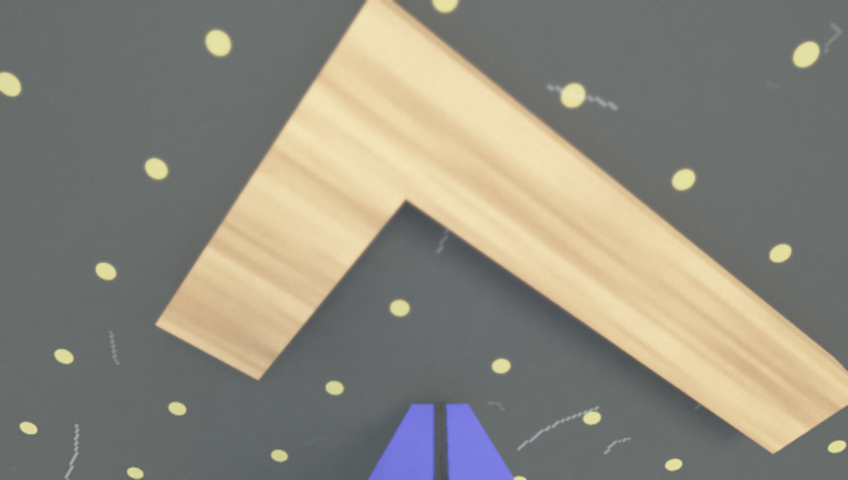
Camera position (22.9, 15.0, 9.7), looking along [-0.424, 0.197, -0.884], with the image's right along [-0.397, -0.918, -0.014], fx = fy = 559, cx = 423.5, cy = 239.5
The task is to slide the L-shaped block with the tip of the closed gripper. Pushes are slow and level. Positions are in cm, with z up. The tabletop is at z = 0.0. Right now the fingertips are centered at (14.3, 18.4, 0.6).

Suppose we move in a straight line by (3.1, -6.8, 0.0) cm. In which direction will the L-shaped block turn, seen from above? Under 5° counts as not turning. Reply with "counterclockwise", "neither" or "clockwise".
counterclockwise
